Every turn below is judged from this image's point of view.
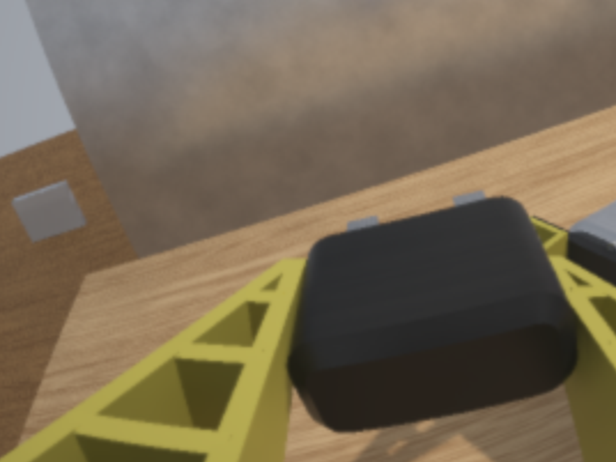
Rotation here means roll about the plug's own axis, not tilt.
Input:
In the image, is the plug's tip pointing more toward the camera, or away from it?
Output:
Away

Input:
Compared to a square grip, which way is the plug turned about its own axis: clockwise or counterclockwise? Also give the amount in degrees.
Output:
15 degrees counterclockwise

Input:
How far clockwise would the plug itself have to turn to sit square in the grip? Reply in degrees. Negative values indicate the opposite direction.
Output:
15
